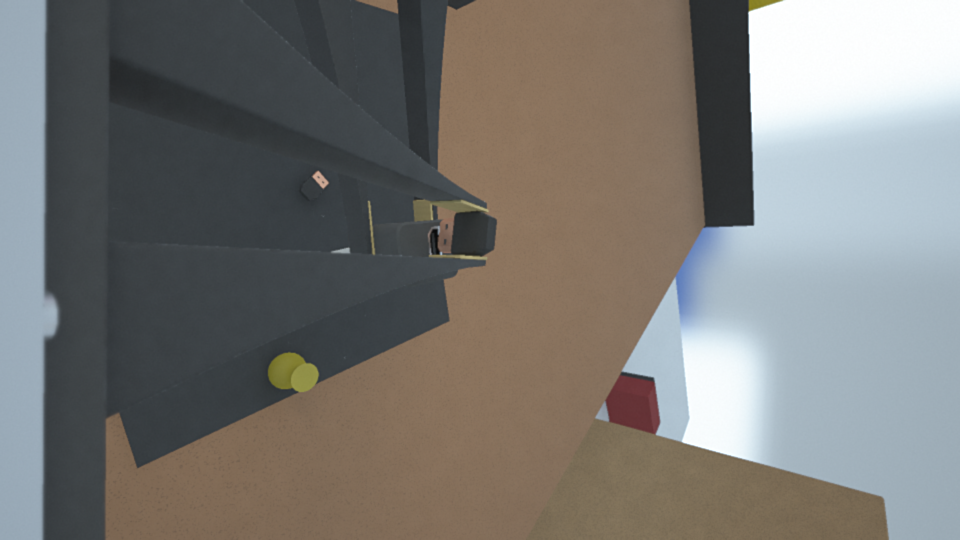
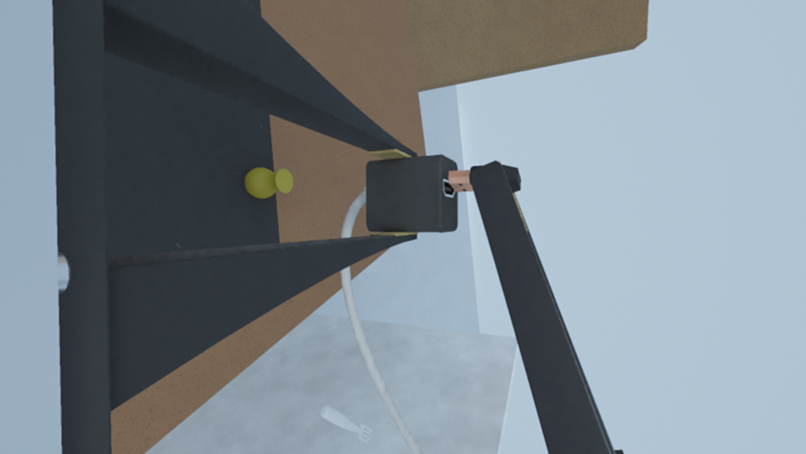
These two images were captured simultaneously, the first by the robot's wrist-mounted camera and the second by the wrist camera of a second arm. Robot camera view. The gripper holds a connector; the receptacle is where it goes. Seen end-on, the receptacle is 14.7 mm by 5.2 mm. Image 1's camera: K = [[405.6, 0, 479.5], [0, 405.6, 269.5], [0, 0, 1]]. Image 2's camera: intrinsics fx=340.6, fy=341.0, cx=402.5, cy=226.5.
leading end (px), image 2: (452, 182)
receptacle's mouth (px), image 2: (449, 188)

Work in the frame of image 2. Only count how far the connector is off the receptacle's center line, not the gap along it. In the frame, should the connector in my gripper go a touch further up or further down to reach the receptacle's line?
down

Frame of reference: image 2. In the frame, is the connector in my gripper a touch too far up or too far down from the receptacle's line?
up
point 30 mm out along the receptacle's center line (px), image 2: (522, 185)

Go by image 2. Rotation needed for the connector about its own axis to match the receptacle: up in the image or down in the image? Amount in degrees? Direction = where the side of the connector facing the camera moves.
16 deg down
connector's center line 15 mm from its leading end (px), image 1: (469, 234)
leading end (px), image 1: (442, 235)
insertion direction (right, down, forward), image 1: [-0.76, -0.03, 0.65]
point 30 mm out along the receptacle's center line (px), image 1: (490, 245)
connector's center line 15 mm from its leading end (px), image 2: (489, 181)
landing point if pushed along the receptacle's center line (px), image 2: (445, 183)
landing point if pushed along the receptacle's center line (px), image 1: (437, 235)

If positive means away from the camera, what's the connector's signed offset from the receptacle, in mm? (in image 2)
-4.1 mm

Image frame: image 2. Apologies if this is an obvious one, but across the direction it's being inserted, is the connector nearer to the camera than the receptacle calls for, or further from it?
nearer

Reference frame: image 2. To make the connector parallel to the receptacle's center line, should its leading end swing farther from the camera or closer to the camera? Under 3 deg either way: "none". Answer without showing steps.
none
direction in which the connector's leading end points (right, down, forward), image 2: [-0.91, 0.00, 0.42]
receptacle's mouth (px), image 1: (435, 246)
